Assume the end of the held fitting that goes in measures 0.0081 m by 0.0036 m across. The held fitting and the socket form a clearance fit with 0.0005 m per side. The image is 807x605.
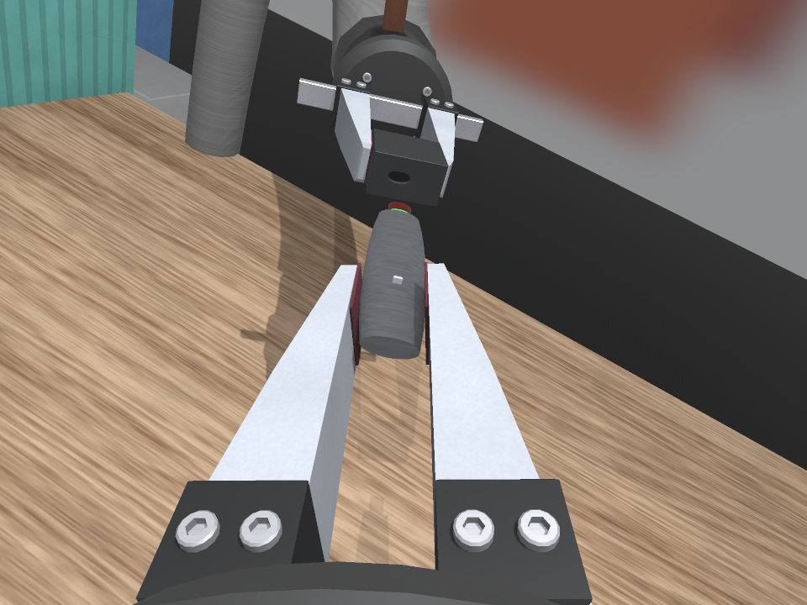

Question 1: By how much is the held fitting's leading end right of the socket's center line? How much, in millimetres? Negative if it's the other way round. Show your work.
Tip at x=399, y=206, socket at x=399, y=177
Gap along the axis ≈ 27.7 mm
Pushed straight in, it lands at x=395, y=176
Its miss has a component of 3.7 px left
Scale that way ≈ 2.5 px/mm
Offset = 3.7 / 2.5 = 1.5 mm
Answer: -1.5

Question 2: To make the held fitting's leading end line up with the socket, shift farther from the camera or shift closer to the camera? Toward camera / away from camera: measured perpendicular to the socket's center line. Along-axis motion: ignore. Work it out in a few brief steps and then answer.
Tip at x=399, y=206, socket at x=399, y=177
Gap along the axis ≈ 27.7 mm
Pushed straight in, it lands at x=395, y=176
Its miss has a component of 1.6 px closer to the camera
Scale that way ≈ 2.38 px/mm
Offset = 1.6 / 2.38 = 0.7 mm
Answer: farther

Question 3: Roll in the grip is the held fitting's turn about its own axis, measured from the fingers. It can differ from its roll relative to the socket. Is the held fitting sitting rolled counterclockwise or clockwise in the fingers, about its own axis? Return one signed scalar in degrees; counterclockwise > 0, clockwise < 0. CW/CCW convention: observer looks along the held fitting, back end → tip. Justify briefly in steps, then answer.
Across its tip, its midline runs from x=389, y=204 to x=410, y=209
Square in the fingers, that would run from x=389, y=207 to x=410, y=206
So it's rolled about 15° clockwise
Answer: -15

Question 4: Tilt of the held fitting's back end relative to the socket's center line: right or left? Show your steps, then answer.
Tip at x=399, y=206
50 mm back along its center line: x=394, y=277
If it were straight, that would be at x=411, y=285
The difference has a component of 15.3 px left
At about 3.61 px/mm, that's 15.3 / 3.61 = 4.2 mm
Its back end leans asin(4.2 / 50) = 5° that way, so its tip points right
Answer: left

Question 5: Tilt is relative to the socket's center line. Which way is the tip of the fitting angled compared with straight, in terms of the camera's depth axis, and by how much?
Away from the camera, 4°

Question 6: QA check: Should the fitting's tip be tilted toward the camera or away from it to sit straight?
The tip should be tilted 4° toward the camera.
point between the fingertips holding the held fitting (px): x=393, y=290
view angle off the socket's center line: 23 degrees
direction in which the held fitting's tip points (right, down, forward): [0.02, -0.55, 0.84]
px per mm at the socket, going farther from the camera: 2.4
